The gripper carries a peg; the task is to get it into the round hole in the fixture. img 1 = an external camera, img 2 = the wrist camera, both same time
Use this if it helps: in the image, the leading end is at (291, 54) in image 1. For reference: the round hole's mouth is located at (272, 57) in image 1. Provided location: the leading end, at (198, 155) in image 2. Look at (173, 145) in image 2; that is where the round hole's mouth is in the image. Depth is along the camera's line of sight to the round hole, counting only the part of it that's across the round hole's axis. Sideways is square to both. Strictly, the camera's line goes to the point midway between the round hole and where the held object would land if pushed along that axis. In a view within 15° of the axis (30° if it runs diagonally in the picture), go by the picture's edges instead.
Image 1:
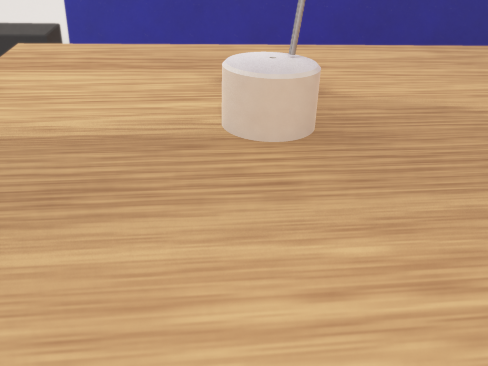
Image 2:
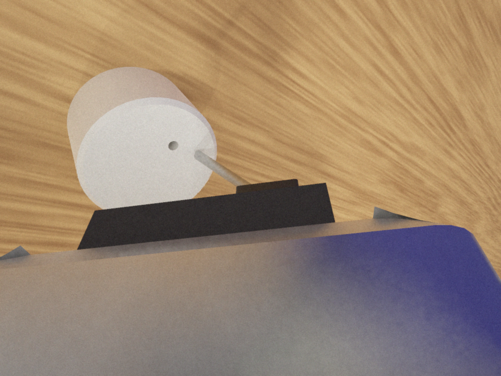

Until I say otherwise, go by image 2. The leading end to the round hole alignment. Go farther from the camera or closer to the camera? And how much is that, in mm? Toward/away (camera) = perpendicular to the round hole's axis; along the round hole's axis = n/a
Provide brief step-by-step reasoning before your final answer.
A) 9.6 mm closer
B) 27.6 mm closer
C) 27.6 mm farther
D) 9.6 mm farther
Image 2: leading end at (198, 155), round hole at (173, 145)
Image 1: leading end at (291, 54), round hole at (272, 57)
Let g be the gap along the axis, d the offset away from image 2's camera, and s the offset to the right in image 2
s ≈ 6.0 mm
In image 2 it looks 8.7 mm out along the axis: 0.55 g + 0.83 d - 0.03 s = 8.7
In image 1 it looks 2.1 mm out along the axis: 0.97 g - 0.08 d + 0.21 s = 2.1
Solving: g = 1.7 mm, d = 9.6 mm
So: A
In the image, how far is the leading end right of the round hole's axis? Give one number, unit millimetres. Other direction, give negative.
6.0
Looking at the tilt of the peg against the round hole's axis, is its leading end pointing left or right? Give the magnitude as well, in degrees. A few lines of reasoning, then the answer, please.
Leading end at (198, 155)
20 mm back along its center line: (227, 174)
If it were straight, that would be at (217, 181)
The difference has a component of 12.2 px right
At about 2.62 px/mm, that's 12.2 / 2.62 = 4.7 mm
Its rear end leans asin(4.7 / 20) = 14° that way, so its leading end points left
So: left, 14°
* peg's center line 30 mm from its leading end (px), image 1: (301, 1)
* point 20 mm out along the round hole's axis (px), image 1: (275, 22)
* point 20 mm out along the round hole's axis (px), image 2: (190, 172)
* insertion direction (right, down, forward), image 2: [-0.47, -0.56, 0.68]
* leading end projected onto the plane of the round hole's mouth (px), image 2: (196, 153)
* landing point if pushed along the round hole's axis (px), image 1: (291, 57)
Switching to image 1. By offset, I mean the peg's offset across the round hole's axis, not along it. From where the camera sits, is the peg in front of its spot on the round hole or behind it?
behind
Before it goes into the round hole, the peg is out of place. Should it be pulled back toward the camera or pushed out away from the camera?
Pulled back
